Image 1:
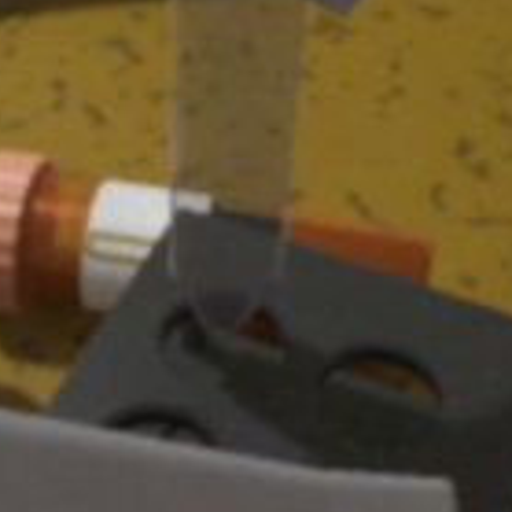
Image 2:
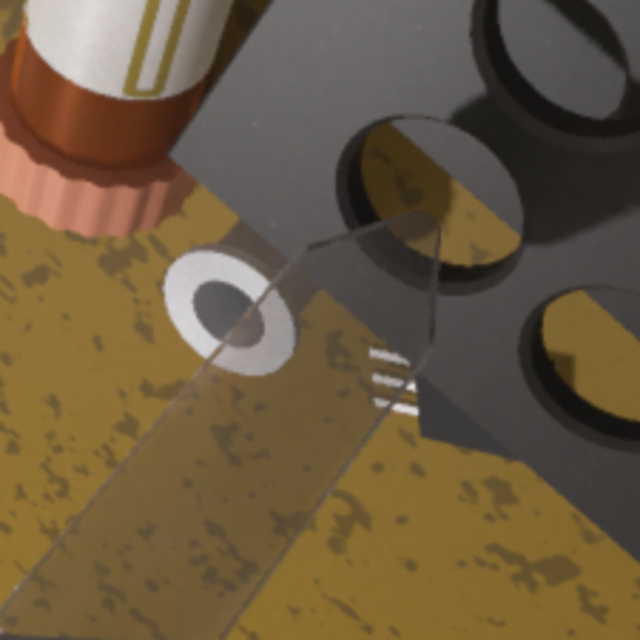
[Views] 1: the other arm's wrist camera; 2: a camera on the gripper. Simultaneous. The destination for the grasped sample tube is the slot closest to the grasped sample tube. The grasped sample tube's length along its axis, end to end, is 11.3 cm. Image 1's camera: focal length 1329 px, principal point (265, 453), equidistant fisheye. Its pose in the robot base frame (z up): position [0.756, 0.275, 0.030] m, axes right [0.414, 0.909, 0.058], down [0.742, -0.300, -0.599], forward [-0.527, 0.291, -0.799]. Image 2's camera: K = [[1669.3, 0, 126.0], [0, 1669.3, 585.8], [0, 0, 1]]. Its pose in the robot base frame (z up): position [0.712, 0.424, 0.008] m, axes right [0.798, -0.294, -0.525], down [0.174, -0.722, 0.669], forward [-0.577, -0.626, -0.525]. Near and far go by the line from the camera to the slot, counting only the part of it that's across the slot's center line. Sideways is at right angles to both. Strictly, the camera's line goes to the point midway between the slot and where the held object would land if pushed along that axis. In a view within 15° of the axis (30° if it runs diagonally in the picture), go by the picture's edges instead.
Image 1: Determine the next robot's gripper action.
It's lined up and straight, so push it straight in.
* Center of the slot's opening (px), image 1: (225, 339)
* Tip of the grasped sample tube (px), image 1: (221, 331)
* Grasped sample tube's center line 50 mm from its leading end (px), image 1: (235, 71)
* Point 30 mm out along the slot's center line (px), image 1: (232, 196)
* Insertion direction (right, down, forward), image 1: [-0.06, 0.60, 0.80]
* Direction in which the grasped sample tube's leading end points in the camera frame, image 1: [-0.06, 0.60, 0.80]
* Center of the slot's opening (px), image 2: (428, 208)
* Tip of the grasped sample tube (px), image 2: (422, 227)
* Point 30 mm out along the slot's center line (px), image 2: (290, 385)
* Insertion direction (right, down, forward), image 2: [0.53, -0.67, 0.53]
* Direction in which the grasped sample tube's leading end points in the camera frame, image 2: [0.53, -0.67, 0.53]
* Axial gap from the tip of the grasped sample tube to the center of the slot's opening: 0.0024 m
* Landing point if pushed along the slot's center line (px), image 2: (432, 215)
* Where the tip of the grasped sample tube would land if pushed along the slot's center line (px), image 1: (221, 341)
